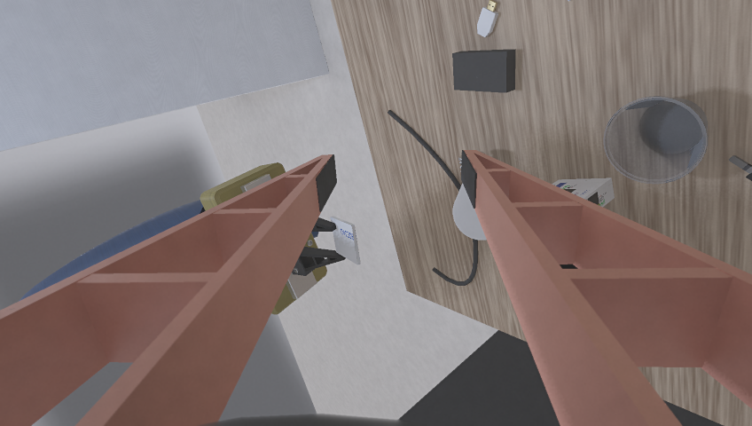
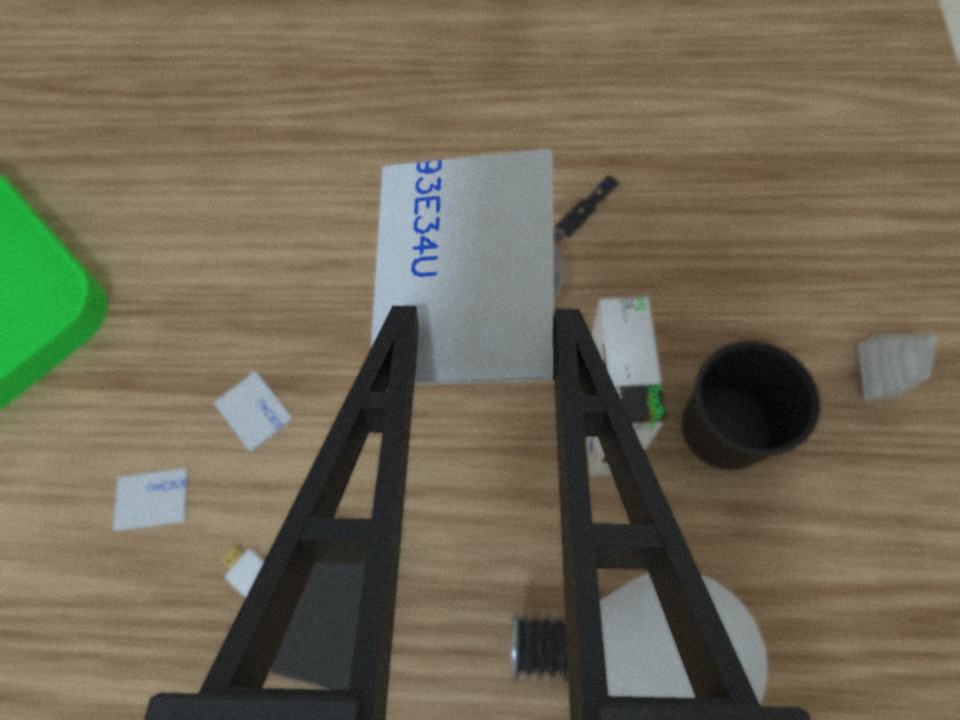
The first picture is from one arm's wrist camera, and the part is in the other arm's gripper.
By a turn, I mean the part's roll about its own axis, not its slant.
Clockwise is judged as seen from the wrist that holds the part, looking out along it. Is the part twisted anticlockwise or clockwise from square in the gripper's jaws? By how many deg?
anticlockwise, 12 degrees
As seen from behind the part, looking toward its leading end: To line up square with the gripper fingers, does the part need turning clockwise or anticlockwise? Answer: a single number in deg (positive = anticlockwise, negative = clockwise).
-12
